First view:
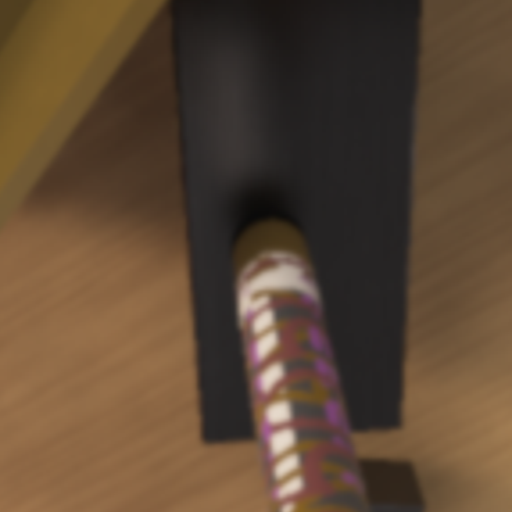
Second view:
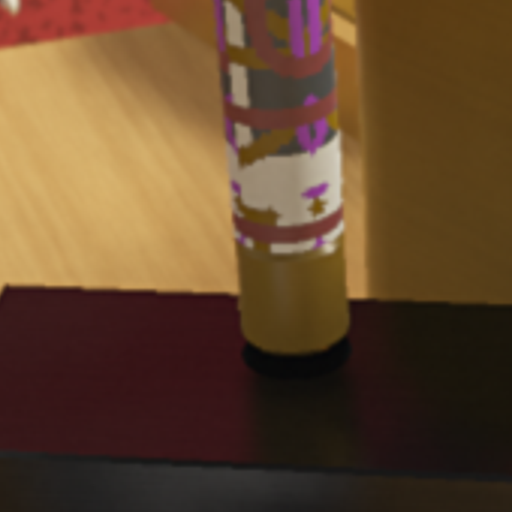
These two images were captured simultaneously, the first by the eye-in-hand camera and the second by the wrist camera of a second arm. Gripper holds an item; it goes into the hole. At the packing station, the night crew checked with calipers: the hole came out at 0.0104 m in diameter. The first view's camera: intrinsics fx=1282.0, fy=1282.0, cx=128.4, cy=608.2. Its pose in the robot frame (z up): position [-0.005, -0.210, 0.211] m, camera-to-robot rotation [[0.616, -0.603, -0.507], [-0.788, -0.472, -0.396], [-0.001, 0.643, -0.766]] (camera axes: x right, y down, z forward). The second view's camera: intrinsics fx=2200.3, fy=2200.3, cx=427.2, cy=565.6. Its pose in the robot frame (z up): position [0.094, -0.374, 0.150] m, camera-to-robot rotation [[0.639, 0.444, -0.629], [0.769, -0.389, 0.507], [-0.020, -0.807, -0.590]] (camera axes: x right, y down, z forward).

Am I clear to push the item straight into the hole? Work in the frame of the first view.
Yes. It's lined up and straight, so guide it straight in.
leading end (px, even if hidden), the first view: (269, 252)
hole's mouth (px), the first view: (268, 247)
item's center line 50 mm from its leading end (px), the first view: (307, 459)
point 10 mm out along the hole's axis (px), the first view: (274, 279)
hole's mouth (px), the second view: (296, 351)
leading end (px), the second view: (296, 334)
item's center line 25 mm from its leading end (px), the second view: (277, 83)
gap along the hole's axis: 1.9 mm
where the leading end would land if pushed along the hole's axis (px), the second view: (297, 351)
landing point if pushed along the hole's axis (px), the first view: (268, 246)
